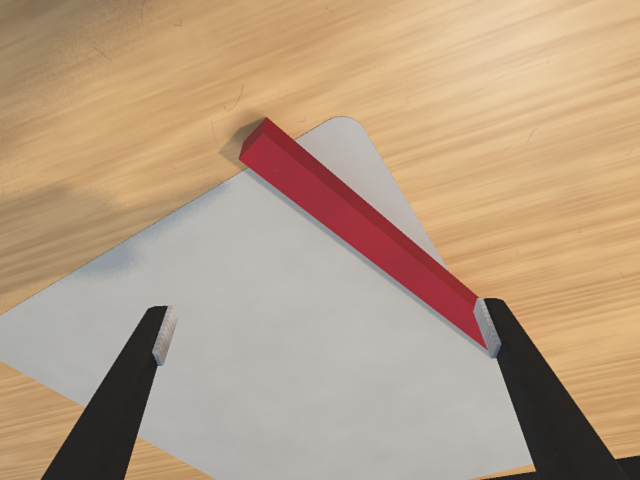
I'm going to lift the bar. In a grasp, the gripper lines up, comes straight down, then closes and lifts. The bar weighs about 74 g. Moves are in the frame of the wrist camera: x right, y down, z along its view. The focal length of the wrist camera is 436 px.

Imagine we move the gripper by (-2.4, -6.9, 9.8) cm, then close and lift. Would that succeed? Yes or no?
No

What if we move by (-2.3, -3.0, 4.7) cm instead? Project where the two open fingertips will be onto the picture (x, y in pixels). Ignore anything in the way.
(155, 205) and (362, 200)

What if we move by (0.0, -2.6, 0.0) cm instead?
(176, 207) and (474, 200)

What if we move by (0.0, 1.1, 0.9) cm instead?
(187, 345) and (463, 339)

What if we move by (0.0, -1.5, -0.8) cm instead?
(164, 253) and (487, 246)

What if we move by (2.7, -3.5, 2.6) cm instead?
(293, 184) and (534, 178)

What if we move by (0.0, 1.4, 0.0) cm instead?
(176, 369) and (474, 362)
